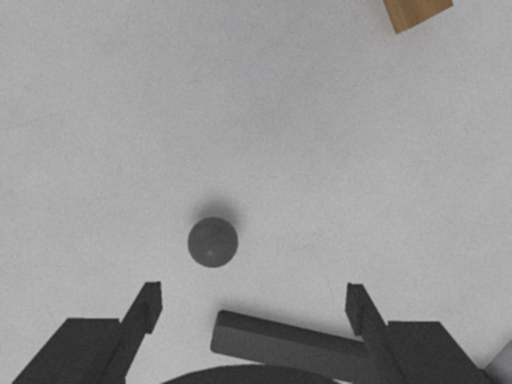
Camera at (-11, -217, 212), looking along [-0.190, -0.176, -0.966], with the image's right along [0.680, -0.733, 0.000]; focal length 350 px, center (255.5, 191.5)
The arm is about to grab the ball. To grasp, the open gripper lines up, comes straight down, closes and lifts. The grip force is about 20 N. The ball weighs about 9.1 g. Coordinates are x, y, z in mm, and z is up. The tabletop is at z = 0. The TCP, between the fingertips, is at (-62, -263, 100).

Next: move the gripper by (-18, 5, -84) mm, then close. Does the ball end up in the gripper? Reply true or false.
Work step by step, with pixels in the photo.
Open fingertips: (173, 233) and (283, 234)
Their height above the table: 16 mm
Way in: clear.
The fingers overlap it by 15 mm from their tips.
Width at the pads: 30 mm
Once gripped, the pads press on it about 10° from head-on.
Weight: about 9.1 g
Center of mass: (213, 242), 6 mm horizontally from the middle of where it's gripped
The pads can hold that.
Answer: true

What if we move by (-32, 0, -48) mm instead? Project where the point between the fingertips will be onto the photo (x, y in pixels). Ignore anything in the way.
(212, 285)

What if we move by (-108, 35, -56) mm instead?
(75, 329)

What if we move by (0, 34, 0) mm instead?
(181, 235)

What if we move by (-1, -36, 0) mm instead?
(321, 354)
